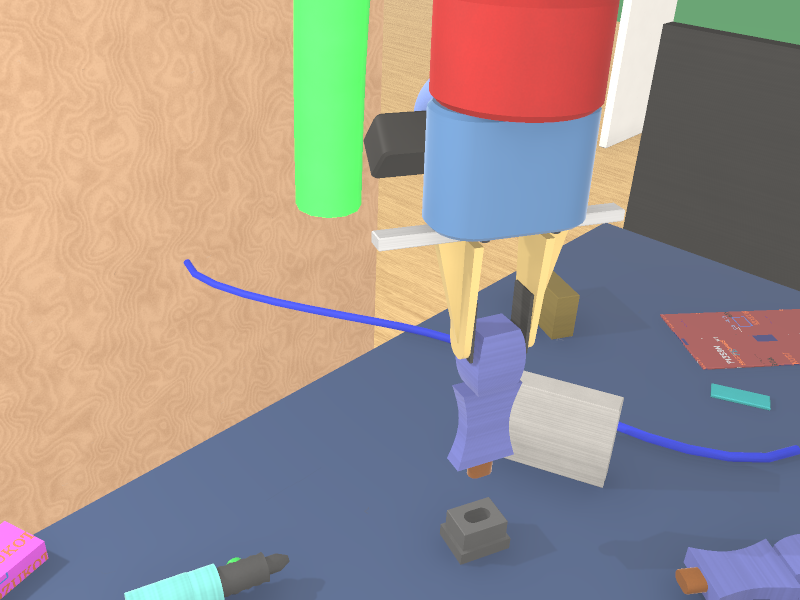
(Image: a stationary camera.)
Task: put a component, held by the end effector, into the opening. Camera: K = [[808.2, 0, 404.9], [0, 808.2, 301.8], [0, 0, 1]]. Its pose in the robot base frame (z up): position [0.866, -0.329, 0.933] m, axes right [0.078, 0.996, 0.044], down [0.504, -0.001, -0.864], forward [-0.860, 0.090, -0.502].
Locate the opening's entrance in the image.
(477, 515)
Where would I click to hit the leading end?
(479, 472)
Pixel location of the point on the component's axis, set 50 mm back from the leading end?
(486, 394)
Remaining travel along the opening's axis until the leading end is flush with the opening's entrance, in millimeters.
28.9 mm
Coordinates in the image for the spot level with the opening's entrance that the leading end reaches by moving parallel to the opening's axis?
(474, 512)
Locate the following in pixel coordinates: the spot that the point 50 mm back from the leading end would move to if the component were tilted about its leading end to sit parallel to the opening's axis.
(488, 396)
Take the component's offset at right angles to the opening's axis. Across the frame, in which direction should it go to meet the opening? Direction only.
right
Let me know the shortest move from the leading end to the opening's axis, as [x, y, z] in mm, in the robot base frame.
[2.0, 1.3, 0.0]
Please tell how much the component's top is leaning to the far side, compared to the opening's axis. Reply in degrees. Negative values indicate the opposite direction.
2
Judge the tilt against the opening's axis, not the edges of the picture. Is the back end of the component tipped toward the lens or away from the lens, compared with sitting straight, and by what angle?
Away from the lens, 2°
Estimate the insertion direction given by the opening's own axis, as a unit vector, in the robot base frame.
[0.00, 0.00, -1.00]
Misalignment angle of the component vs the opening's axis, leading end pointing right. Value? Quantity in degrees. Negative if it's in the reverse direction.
1
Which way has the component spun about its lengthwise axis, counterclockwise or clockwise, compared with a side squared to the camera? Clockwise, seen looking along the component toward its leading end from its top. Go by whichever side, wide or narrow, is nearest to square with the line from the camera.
counterclockwise
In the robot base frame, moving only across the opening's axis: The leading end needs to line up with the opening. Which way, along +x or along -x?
+x
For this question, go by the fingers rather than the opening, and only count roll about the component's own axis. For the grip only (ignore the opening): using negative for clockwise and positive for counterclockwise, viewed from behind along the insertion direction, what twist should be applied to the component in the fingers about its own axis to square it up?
-6°
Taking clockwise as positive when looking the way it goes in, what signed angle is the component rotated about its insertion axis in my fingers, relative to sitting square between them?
-6°
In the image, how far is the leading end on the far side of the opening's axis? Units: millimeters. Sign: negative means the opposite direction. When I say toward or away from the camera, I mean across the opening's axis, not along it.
1.7
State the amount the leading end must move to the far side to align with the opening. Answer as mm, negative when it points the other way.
-1.7
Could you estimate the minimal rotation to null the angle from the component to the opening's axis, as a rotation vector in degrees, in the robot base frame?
[-1, 2, 0]
